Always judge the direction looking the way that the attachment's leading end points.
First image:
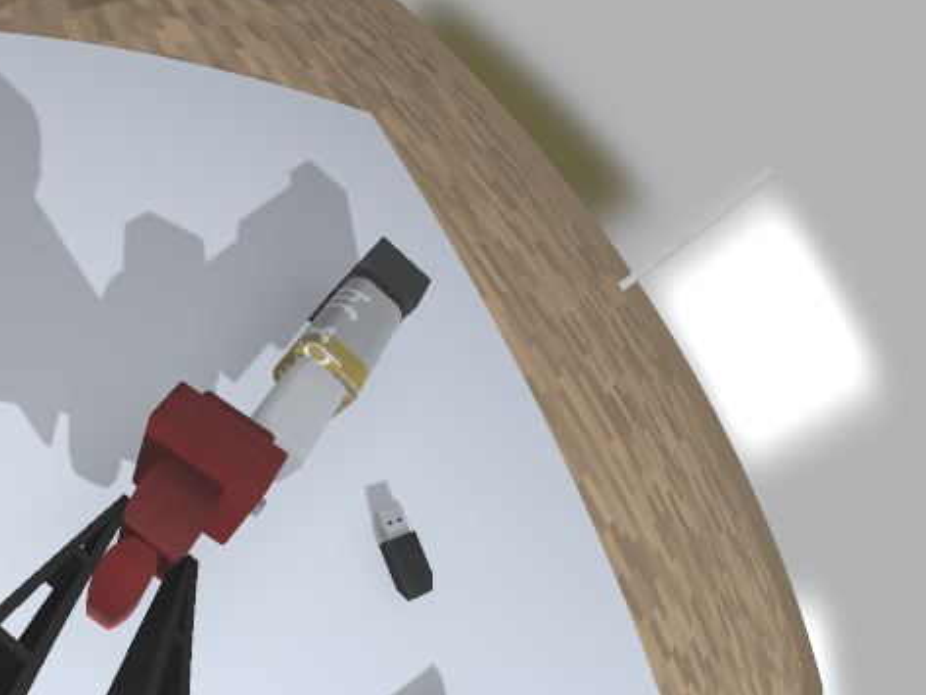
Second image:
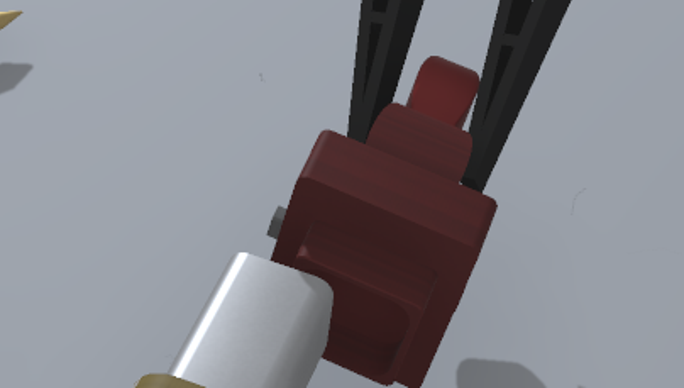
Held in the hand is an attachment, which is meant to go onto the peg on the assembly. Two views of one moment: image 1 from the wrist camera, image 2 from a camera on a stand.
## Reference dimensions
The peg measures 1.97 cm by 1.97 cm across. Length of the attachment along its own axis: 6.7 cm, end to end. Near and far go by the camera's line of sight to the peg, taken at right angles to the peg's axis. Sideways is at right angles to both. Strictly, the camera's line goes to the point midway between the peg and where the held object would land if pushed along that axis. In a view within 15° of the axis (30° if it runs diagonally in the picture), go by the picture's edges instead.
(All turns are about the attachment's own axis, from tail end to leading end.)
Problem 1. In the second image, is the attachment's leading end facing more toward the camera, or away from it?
Toward
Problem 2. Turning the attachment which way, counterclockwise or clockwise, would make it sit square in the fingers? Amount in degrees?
Clockwise, 18 deg
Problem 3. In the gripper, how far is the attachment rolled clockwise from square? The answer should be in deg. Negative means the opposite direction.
-18
